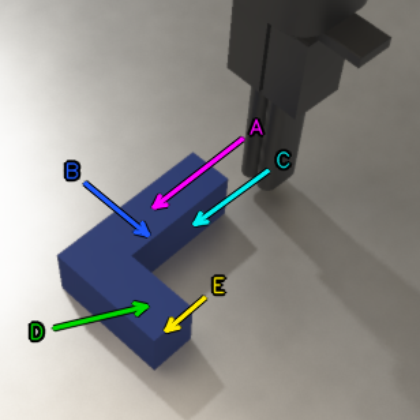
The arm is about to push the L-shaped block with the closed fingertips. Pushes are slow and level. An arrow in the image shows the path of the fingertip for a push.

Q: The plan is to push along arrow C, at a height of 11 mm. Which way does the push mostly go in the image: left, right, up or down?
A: left

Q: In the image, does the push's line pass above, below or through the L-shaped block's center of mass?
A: Through it

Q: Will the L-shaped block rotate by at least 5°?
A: No.
